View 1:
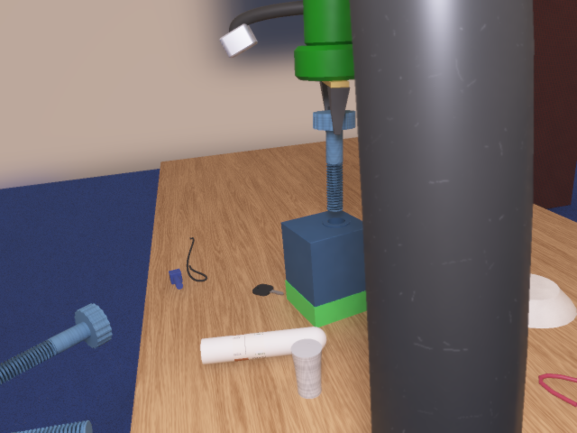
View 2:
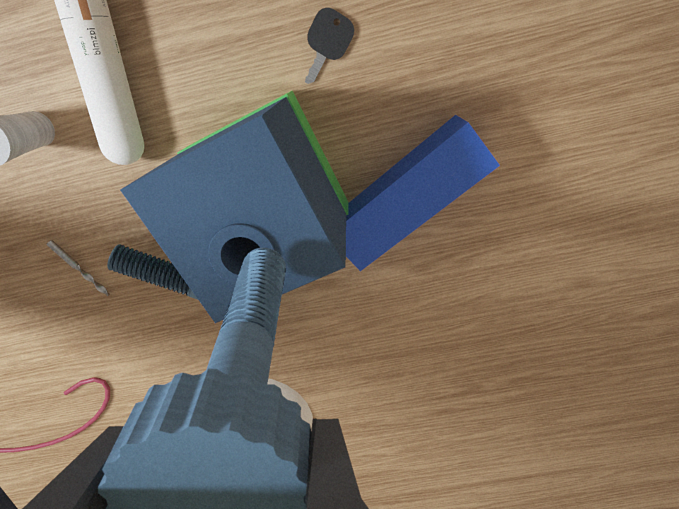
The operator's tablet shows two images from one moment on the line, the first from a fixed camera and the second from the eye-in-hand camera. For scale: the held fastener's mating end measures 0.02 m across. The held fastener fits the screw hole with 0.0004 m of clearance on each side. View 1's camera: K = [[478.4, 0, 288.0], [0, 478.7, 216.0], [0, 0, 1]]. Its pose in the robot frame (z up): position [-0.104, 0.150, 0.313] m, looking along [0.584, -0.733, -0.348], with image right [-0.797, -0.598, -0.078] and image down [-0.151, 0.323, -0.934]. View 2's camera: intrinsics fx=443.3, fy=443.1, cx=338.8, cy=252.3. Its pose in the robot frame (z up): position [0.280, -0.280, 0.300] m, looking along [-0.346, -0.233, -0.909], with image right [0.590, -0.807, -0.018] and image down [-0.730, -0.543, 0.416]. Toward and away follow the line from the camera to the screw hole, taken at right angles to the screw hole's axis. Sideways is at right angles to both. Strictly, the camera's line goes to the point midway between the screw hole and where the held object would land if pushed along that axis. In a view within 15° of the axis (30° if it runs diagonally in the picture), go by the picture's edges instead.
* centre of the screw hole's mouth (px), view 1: x=336, y=220
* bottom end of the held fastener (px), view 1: x=334, y=209
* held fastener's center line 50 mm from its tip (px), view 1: x=334, y=168
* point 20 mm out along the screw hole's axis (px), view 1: x=335, y=204
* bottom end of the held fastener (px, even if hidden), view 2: x=264, y=265
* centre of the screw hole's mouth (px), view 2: x=242, y=256
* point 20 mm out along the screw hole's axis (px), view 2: x=232, y=276
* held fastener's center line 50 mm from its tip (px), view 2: x=248, y=332
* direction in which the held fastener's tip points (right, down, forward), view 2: [-0.03, -0.45, 0.89]
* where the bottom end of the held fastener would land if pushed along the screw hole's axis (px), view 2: x=268, y=256
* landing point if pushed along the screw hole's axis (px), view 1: x=335, y=217

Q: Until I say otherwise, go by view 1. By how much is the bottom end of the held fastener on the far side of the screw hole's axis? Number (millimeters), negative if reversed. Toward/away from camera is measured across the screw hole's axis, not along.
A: 13

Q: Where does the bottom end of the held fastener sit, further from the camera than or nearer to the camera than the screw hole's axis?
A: further

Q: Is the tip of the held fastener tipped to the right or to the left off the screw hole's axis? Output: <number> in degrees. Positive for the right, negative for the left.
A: -2

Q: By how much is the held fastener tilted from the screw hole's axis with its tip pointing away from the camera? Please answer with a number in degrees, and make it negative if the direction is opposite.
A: -3

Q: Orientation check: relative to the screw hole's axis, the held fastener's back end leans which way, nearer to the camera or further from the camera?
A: further
